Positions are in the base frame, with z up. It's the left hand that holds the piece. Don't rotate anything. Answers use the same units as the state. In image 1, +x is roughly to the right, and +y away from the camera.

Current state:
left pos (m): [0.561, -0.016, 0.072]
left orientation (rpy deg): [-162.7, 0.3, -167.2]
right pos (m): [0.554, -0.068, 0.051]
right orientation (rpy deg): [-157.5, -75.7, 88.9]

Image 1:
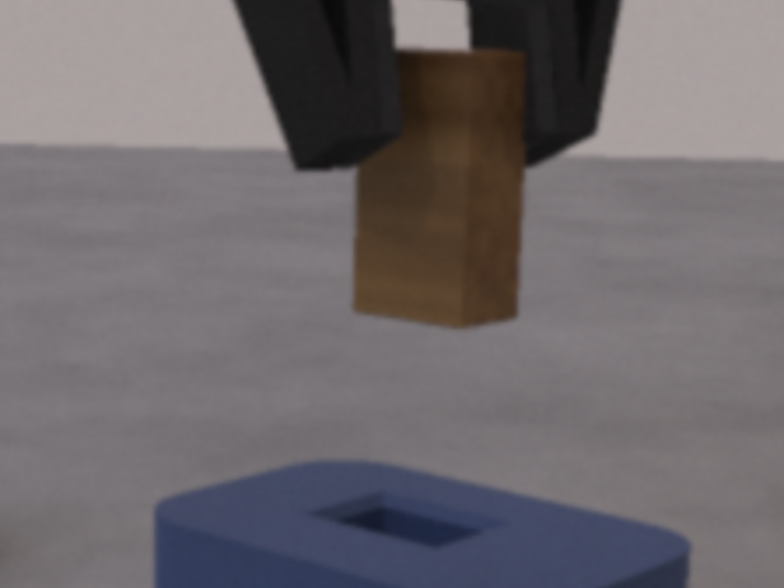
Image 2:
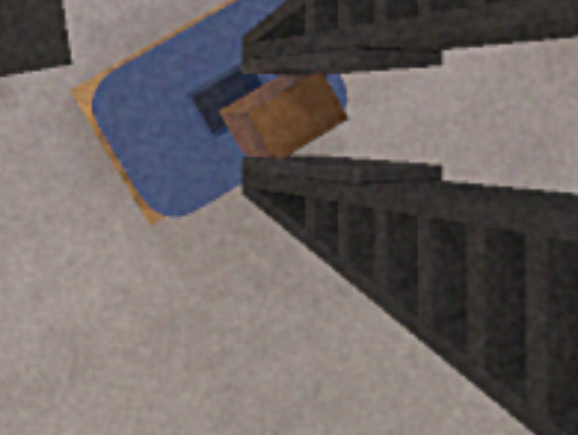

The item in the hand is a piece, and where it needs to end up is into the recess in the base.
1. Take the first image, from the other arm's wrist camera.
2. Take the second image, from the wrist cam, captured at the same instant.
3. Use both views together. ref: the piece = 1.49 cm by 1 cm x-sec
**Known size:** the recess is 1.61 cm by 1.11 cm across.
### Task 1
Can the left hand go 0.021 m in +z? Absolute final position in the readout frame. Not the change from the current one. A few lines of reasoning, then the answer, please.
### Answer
Now at [0.561, -0.016, 0.072]
Move by [0.000, 0.000, 0.021]
x: 0.561 + 0.000 = 0.561
y: -0.016 + 0.000 = -0.016
z: 0.072 + 0.021 = 0.093
=> [0.561, -0.016, 0.093]
